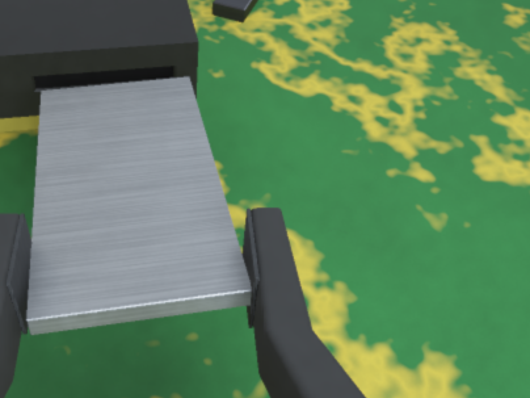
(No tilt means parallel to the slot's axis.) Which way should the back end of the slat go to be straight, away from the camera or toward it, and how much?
Away from the camera, 8 degrees.
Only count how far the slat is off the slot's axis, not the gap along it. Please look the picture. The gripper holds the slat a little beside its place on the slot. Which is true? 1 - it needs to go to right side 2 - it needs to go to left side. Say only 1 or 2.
2
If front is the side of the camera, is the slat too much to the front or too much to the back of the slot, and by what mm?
Too much to the front, 5.9 mm.
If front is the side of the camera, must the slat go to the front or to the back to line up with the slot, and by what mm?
To the back, 5.9 mm.
